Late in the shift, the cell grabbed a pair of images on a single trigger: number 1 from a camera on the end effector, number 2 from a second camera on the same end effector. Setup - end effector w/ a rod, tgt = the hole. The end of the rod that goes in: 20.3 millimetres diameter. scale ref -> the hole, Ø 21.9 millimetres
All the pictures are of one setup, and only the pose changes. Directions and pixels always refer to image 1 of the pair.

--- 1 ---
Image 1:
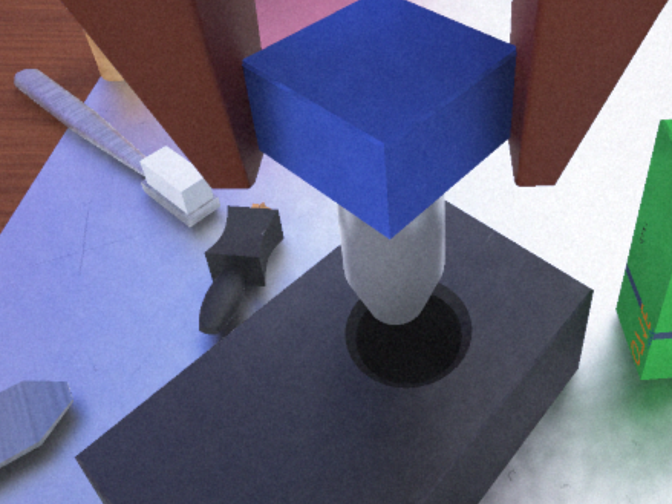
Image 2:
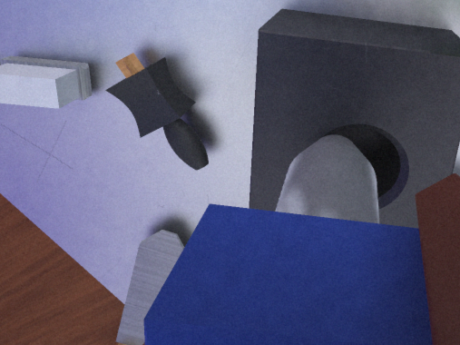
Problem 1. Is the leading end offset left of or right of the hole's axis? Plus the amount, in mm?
left, 2 mm
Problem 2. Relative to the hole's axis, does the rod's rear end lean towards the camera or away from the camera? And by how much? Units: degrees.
0.0°
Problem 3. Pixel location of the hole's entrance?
(408, 328)
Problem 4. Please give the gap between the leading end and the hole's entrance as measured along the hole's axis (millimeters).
0 mm

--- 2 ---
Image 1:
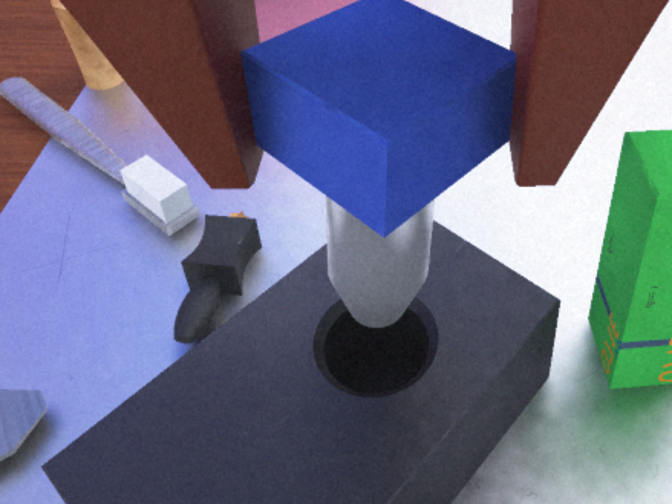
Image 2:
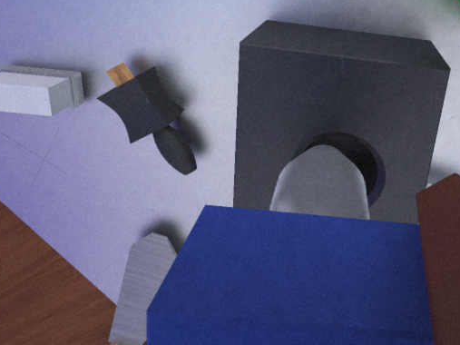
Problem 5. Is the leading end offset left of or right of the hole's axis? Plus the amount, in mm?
right, 1 mm
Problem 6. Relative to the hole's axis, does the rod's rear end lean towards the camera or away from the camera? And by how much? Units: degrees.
away, 0.2°
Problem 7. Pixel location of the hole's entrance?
(376, 338)
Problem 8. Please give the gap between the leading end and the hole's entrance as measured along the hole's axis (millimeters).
3 mm

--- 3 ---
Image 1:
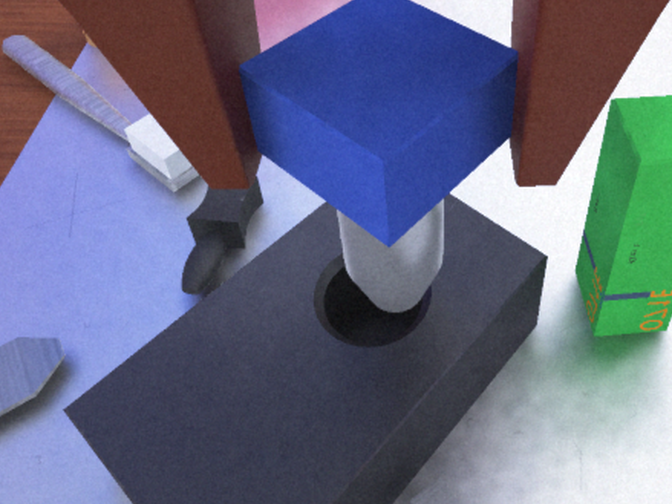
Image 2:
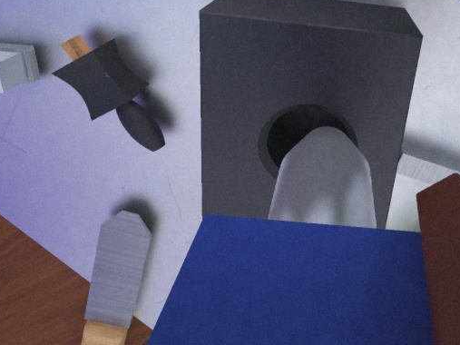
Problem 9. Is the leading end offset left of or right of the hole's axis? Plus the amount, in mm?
right, 5 mm
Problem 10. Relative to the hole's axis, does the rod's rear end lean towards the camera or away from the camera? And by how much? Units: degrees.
0.0°
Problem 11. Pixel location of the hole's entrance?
(372, 292)
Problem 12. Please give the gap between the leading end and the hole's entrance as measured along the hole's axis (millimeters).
3 mm

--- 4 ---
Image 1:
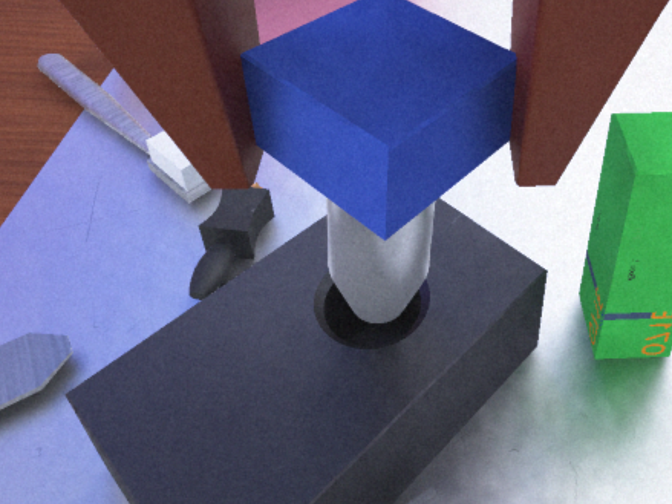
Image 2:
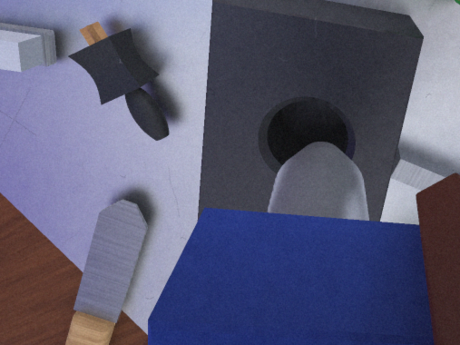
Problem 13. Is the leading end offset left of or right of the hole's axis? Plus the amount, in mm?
right, 1 mm
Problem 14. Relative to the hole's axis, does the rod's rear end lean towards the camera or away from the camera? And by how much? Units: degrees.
towards, 1.0°
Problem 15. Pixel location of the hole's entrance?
(372, 297)
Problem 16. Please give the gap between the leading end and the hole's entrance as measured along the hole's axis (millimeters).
6 mm

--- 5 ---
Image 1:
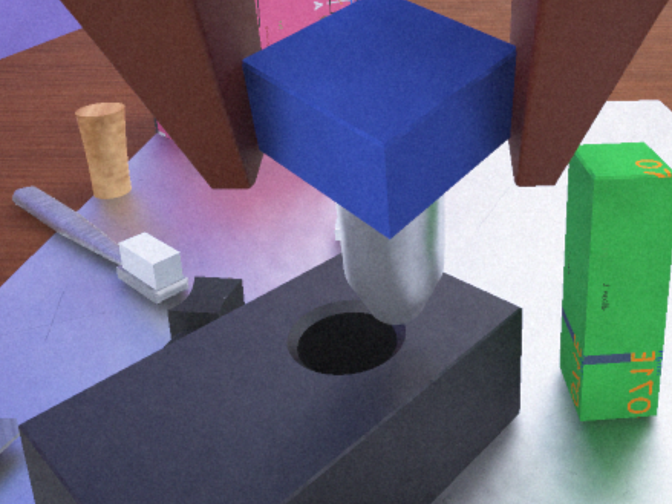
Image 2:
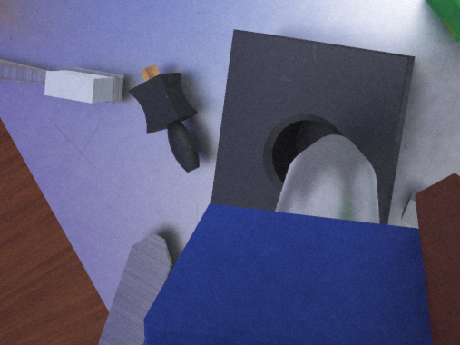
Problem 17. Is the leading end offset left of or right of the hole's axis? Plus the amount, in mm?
right, 11 mm
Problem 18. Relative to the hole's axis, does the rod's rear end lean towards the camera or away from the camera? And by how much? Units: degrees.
towards, 18.9°
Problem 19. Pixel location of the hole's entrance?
(347, 334)
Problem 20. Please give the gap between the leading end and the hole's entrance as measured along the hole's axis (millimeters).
10 mm
